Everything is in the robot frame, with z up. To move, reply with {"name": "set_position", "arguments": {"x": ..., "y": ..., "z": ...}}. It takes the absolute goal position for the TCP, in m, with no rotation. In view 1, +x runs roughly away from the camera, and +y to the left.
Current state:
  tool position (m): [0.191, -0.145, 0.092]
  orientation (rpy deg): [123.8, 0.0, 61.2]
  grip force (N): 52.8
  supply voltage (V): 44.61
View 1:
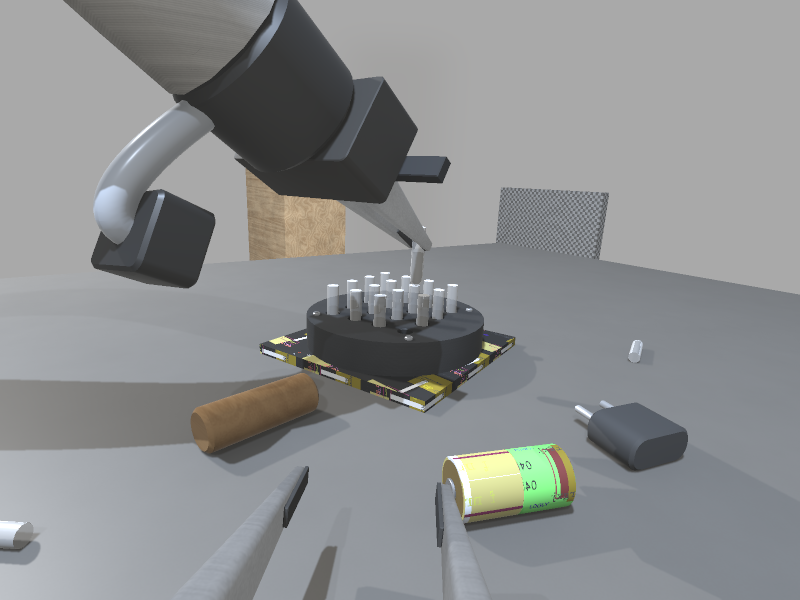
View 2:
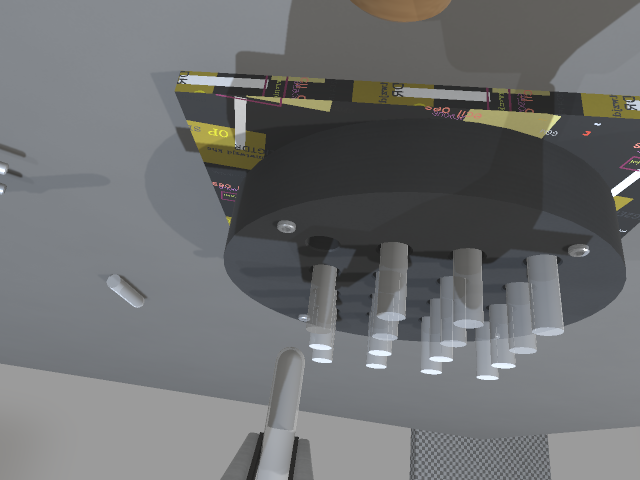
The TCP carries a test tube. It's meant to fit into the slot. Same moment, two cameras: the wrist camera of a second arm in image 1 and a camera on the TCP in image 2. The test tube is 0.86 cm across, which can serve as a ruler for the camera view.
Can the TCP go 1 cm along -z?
{"name": "set_position", "arguments": {"x": 0.191, "y": -0.145, "z": 0.082}}
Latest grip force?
52.8 N
